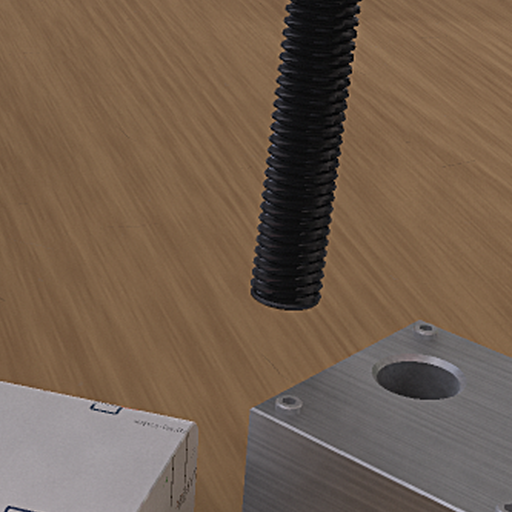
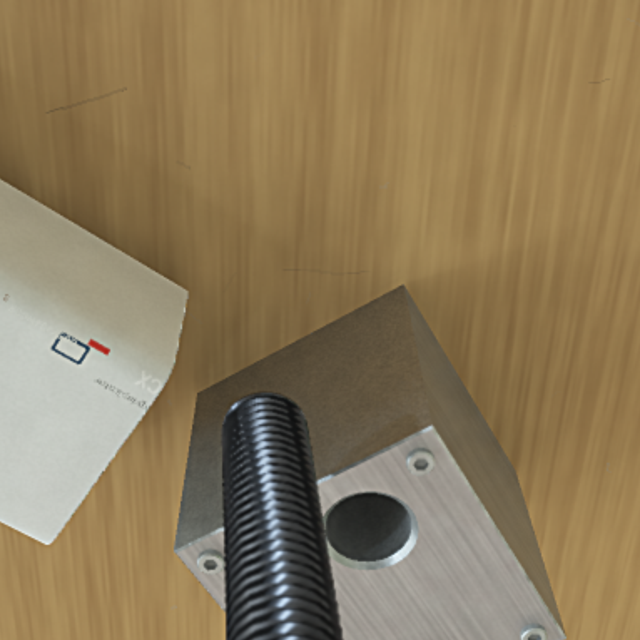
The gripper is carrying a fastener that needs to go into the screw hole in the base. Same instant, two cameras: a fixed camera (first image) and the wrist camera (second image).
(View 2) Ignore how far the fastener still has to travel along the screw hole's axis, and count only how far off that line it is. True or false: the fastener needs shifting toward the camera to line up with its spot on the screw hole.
False
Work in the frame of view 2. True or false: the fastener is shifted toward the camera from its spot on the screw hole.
True
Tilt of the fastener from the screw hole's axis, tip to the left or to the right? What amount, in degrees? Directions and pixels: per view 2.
4° left
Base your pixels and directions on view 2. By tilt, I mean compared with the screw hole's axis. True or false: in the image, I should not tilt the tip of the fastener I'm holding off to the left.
True
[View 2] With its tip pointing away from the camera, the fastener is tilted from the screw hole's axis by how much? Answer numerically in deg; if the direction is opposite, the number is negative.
3
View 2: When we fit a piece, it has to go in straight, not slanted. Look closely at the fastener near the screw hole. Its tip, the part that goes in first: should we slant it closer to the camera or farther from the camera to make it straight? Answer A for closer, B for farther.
A
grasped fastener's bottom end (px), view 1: (284, 297)
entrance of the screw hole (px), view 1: (419, 376)
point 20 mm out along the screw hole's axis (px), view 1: (429, 291)
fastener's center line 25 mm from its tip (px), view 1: (298, 191)
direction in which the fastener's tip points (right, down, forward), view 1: [-0.08, 0.93, 0.36]
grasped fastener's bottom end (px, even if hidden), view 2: (264, 428)
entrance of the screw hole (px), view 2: (368, 531)
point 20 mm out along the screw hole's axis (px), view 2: (375, 599)
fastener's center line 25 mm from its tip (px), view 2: (271, 504)
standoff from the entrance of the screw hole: 6 mm
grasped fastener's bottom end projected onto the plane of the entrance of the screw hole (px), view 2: (265, 409)
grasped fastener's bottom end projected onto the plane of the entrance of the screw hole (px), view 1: (282, 323)
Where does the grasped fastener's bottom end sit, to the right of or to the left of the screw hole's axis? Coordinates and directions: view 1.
left
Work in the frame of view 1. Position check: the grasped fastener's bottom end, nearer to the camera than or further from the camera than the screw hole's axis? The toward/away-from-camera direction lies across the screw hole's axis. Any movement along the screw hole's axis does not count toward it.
further
